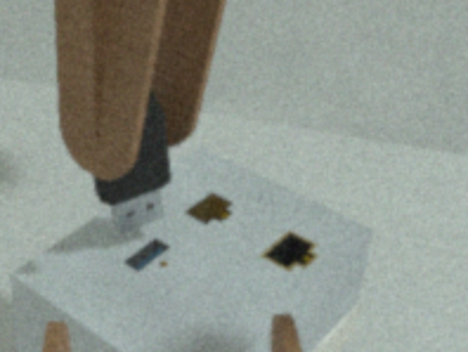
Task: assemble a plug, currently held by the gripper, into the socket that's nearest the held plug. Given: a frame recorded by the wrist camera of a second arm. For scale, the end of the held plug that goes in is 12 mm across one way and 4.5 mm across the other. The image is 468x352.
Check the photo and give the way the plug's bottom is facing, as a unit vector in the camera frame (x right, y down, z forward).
[0.13, 0.79, 0.59]
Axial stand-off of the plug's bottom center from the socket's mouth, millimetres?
6.3 mm
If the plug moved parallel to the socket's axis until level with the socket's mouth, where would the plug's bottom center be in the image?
[137, 240]
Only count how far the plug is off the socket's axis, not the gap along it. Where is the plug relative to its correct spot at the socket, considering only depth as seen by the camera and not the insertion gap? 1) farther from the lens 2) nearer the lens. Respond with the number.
1
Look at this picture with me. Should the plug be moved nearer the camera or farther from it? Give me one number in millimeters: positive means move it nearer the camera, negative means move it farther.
+5.1 mm
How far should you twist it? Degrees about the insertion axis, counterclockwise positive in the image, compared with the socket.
+26
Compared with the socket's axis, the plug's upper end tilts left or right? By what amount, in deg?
left, 7°
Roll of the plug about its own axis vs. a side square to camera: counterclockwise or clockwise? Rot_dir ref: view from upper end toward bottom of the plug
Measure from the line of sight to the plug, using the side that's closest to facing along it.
counterclockwise
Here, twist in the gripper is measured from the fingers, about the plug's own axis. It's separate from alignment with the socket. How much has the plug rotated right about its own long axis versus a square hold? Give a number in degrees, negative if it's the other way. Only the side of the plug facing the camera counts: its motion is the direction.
-26
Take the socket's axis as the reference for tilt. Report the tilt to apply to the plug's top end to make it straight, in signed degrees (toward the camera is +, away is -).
-7°
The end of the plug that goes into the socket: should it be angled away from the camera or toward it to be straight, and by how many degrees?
Toward the camera, 7°
